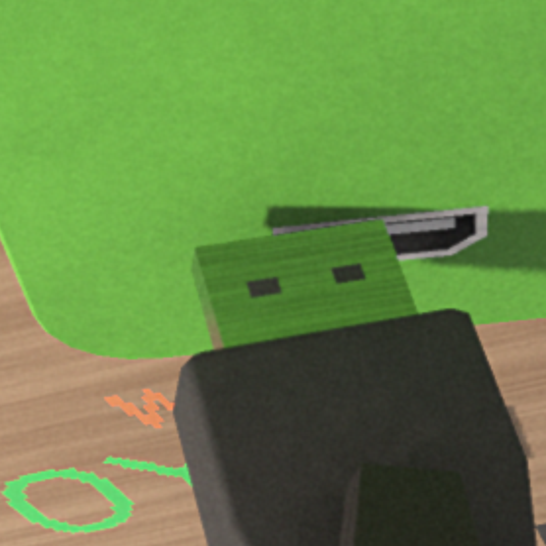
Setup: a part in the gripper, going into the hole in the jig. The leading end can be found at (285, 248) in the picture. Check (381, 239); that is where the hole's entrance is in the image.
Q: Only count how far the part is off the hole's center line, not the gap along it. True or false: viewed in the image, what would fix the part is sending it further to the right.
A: True
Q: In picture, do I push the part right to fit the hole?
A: Yes
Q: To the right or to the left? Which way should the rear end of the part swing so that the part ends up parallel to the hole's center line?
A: Left
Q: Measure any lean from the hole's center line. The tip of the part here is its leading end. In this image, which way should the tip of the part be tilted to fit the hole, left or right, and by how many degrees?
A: Right, 12 degrees
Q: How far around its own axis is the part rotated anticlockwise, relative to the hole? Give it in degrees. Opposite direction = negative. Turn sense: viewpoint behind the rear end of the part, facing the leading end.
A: -14
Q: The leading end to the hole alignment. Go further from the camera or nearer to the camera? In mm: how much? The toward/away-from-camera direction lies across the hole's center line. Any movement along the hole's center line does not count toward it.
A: Further, 4.2 mm
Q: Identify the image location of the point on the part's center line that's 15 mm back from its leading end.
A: (345, 432)
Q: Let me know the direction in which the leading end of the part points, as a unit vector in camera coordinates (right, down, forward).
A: [-0.30, -0.76, 0.57]
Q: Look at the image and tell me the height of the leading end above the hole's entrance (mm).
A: 2.5 mm
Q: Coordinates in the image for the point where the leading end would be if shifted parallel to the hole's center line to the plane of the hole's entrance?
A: (283, 218)
